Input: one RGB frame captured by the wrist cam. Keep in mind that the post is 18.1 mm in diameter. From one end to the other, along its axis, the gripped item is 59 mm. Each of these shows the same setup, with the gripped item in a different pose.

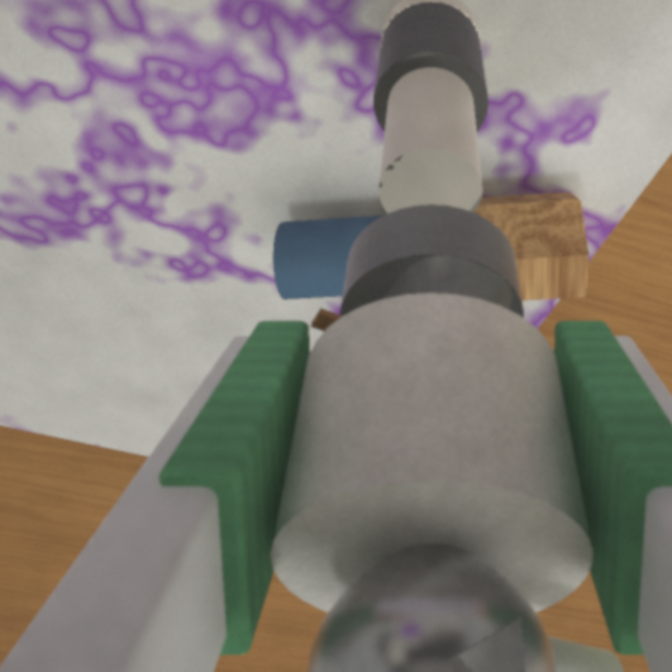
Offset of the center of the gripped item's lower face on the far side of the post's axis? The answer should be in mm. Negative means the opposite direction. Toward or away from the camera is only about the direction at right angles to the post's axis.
+0.3
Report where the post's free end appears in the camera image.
(430, 191)

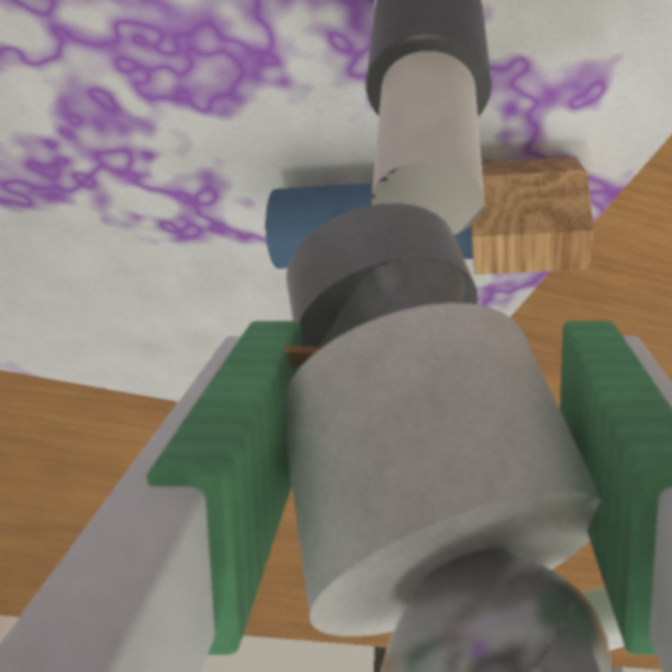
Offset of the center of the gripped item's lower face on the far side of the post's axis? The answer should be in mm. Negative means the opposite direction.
+1.0
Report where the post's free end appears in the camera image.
(427, 202)

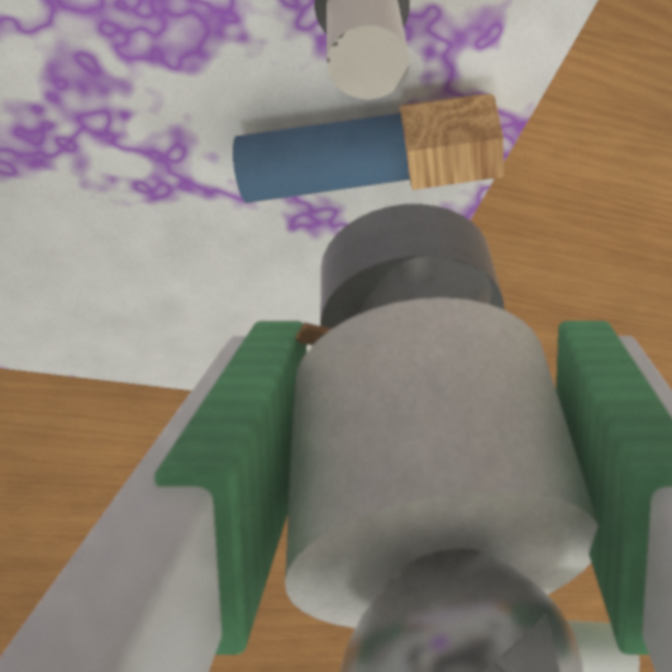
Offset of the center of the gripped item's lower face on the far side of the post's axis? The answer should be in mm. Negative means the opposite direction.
+2.0
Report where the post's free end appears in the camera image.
(368, 63)

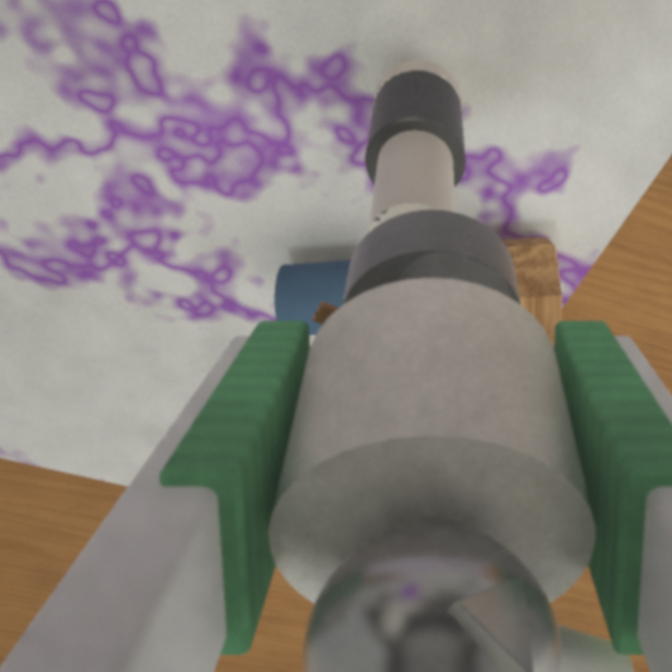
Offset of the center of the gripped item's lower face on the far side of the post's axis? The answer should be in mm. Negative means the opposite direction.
-14.9
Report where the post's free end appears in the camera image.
(412, 239)

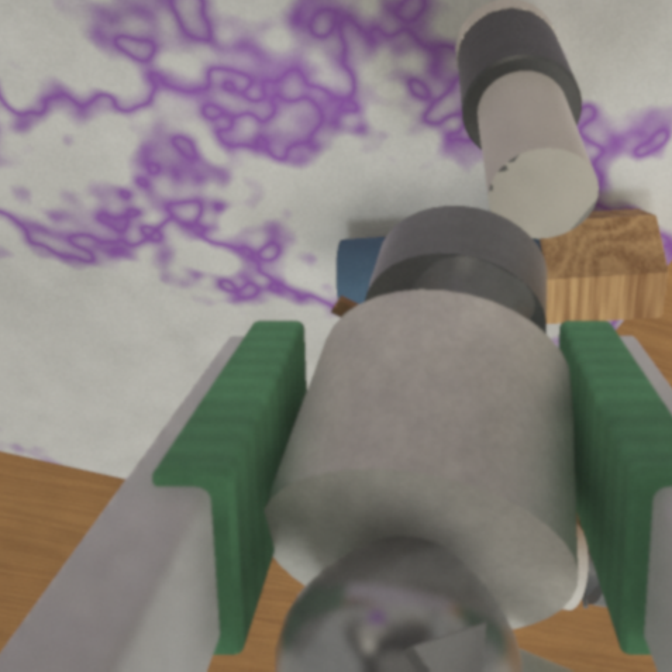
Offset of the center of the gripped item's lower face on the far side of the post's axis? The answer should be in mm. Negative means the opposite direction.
+2.0
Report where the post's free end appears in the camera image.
(543, 195)

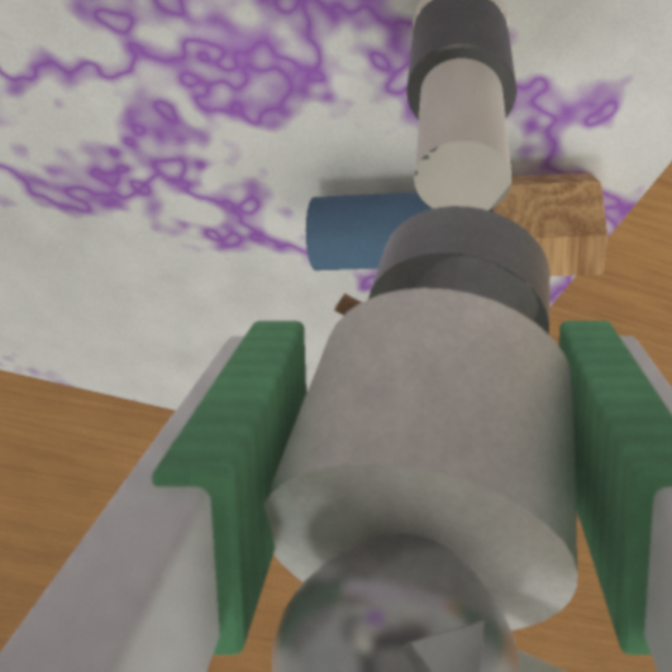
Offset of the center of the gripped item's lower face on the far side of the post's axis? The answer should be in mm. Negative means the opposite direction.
-3.5
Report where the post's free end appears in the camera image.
(462, 180)

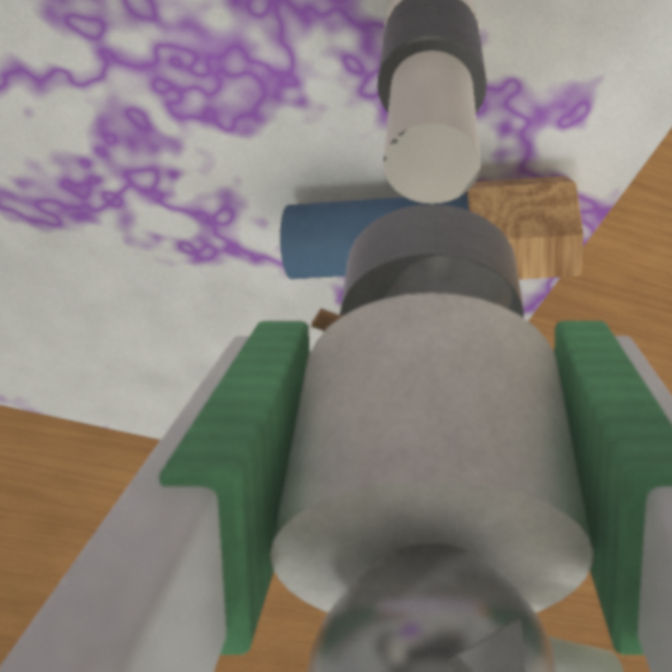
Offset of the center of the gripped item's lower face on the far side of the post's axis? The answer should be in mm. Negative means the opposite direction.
0.0
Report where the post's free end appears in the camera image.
(431, 165)
